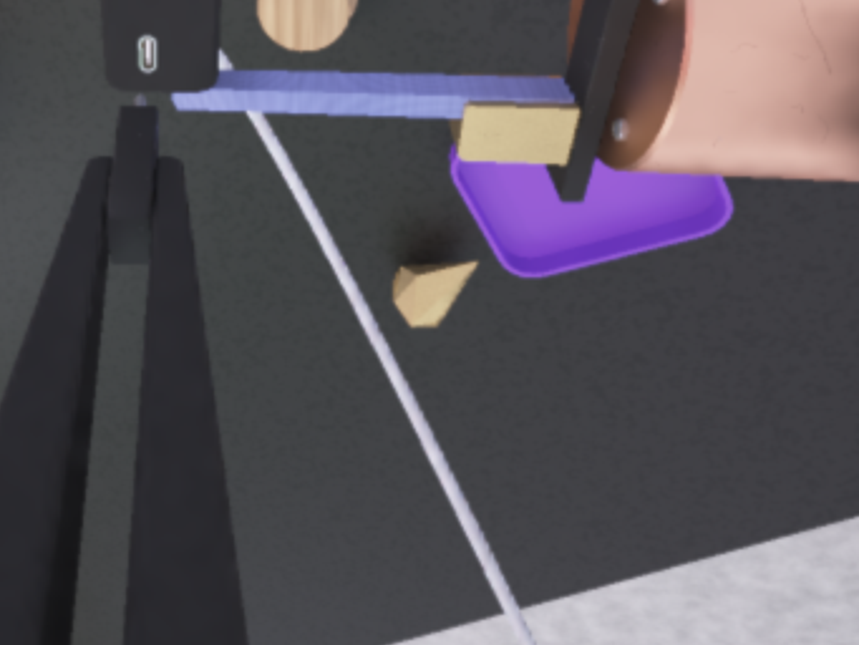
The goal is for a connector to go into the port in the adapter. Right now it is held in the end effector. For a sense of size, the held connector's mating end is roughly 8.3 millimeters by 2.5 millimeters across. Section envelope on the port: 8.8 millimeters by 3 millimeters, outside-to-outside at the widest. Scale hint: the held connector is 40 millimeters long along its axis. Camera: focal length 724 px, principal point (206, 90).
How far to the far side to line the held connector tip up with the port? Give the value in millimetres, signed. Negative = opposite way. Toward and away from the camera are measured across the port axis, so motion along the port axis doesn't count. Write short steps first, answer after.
Tip at (141, 108), port at (147, 54)
Gap along the axis ≈ 18.9 mm
Pushed straight in, it lands at (145, 67)
Its miss has a component of 13.6 px to the far side
Scale that way ≈ 3.5 px/mm
Offset = 13.6 / 3.5 = 3.9 mm
So: -3.9
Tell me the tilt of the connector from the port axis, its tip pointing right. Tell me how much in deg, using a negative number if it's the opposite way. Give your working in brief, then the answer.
Tip at (141, 108)
30 mm back along its center line: (132, 203)
If it were straight, that would be at (131, 192)
The difference has a component of 2.3 px right
At about 5.16 px/mm, that's 2.3 / 5.16 = 0.4 mm
Its back end leans asin(0.4 / 30) = 1° that way, so its tip points left
So: -1
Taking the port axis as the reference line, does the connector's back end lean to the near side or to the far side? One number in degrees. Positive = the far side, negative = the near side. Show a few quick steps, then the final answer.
If it were straight, the connector would be seen about 33° from end-on
It's seen about 39° from end-on
Its back end leans 39 - 33 = 6° to the far side, so its tip points to the near side
So: +6
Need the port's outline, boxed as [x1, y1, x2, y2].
[141, 38, 154, 69]
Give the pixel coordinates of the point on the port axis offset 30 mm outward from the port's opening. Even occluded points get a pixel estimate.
(140, 121)
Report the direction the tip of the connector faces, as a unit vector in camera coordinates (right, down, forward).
[-0.02, -0.60, 0.80]
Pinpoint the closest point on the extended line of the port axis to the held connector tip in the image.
(143, 94)
